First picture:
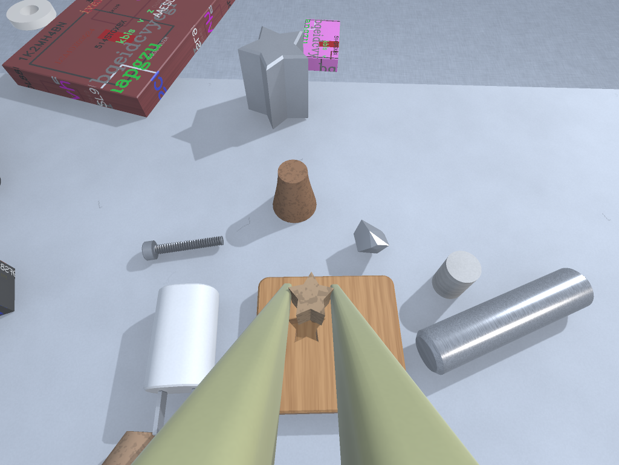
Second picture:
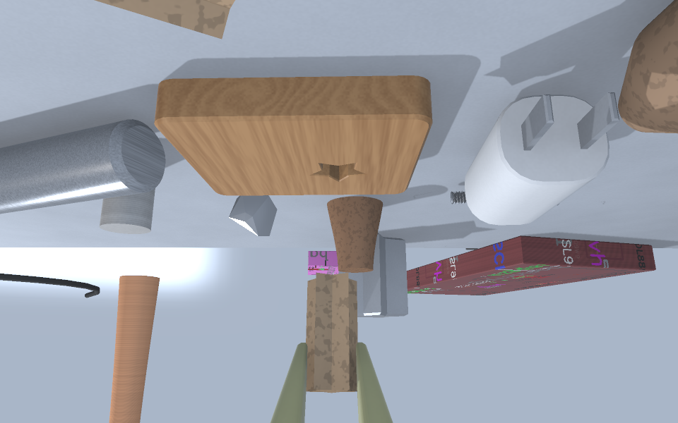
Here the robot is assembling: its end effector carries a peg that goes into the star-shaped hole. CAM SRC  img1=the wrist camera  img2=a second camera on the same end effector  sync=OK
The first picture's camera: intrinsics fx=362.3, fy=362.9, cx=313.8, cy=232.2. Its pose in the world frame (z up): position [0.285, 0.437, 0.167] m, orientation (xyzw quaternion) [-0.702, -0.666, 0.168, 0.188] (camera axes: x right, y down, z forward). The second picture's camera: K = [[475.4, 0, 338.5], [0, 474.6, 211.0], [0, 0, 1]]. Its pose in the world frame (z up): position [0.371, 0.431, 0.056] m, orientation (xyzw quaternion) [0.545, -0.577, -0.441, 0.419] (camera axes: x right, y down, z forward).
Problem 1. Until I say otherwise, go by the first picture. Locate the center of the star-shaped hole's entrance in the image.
(306, 325)

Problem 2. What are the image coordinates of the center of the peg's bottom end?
(310, 309)

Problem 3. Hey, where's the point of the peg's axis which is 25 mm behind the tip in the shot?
(310, 296)

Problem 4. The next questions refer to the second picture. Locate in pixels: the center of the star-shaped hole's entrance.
(338, 171)

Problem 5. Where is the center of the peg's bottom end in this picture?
(332, 278)

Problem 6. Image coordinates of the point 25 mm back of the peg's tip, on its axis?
(331, 378)

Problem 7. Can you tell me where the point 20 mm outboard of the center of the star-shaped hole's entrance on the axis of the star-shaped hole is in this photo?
(338, 240)

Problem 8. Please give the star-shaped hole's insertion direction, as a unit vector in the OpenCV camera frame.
[0.00, -0.97, 0.26]

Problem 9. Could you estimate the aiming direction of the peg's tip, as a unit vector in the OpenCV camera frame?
[0.00, -0.91, 0.41]

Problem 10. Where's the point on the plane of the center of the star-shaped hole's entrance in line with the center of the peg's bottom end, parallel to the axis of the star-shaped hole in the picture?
(332, 169)

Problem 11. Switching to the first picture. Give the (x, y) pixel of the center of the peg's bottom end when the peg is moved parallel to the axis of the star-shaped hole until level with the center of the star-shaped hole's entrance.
(309, 330)

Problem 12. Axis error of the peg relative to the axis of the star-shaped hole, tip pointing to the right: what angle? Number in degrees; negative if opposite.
0

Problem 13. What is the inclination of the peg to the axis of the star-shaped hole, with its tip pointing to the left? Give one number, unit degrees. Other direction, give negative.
0

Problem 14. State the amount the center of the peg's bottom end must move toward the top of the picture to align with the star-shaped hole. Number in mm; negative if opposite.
+2

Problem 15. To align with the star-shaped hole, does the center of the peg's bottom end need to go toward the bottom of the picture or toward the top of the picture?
Up

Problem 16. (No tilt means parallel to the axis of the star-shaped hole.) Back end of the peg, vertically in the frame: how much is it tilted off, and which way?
9°, down

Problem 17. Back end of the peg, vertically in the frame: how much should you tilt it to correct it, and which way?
9°, up

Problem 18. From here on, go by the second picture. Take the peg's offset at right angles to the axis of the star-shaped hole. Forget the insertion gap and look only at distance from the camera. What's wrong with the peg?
Too close to the camera.
